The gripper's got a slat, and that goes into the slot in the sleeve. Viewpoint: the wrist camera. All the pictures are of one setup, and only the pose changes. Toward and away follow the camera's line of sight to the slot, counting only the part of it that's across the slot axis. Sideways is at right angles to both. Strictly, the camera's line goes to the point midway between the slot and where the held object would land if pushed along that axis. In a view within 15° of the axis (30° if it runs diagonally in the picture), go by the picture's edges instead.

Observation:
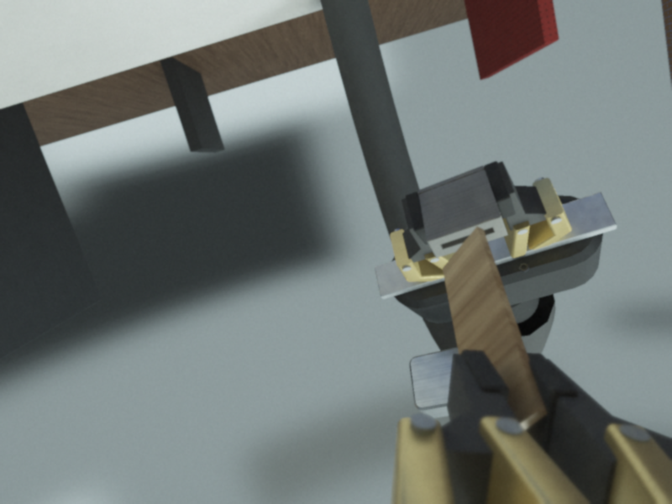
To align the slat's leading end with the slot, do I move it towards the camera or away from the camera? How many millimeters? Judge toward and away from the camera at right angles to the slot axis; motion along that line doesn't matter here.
Away, 14 mm
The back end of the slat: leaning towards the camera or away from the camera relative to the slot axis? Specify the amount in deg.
Towards, 11°
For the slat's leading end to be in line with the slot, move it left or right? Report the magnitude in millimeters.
Right, 3 mm

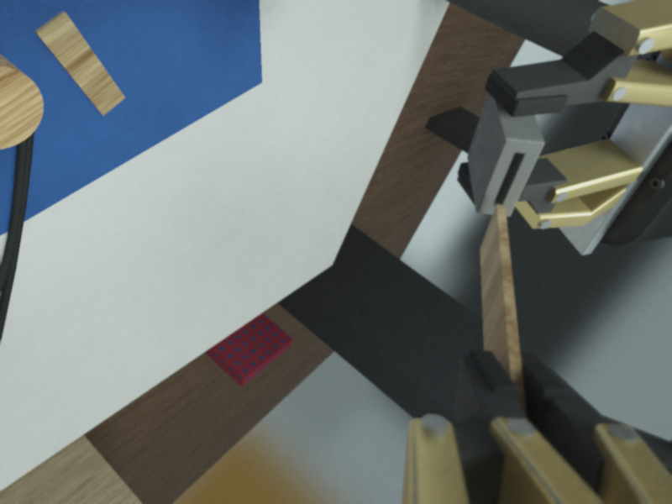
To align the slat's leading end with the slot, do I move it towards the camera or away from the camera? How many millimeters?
Towards, 15 mm
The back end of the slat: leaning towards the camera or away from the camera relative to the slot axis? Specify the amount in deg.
Towards, 2°
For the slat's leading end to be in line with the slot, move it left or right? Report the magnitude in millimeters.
Right, 8 mm

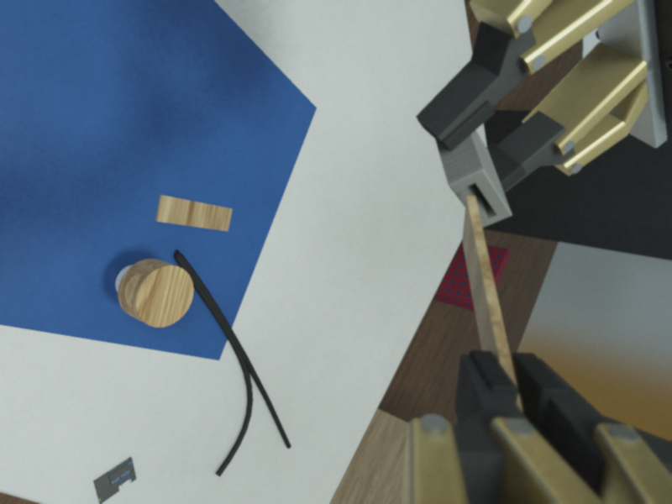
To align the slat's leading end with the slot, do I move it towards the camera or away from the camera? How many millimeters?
Towards, 1 mm
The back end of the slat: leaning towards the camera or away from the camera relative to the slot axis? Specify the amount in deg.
Towards, 8°
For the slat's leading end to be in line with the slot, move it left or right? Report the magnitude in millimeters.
Right, 6 mm

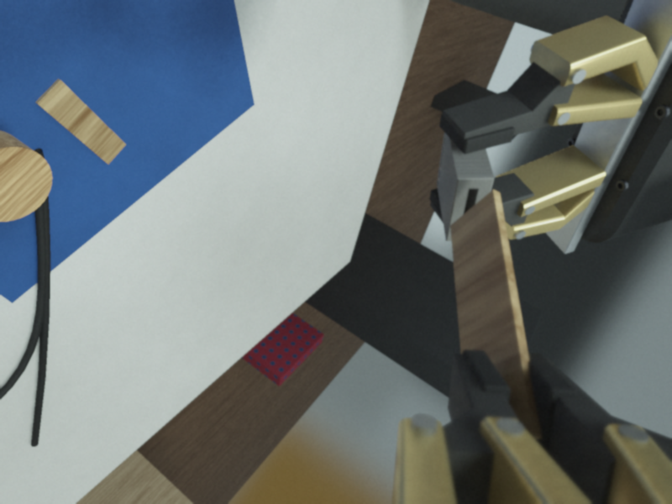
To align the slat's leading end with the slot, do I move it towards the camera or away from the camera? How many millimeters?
Away, 6 mm
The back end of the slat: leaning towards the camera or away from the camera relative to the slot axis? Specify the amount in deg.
Away, 5°
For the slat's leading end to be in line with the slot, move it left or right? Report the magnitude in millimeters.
Left, 2 mm

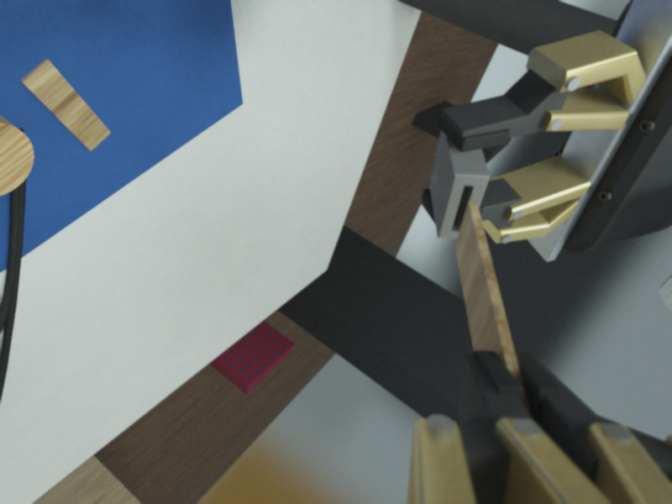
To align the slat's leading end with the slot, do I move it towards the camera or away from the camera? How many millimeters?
0 mm
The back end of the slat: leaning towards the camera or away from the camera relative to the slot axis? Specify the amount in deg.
0°
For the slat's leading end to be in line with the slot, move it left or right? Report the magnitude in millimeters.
0 mm
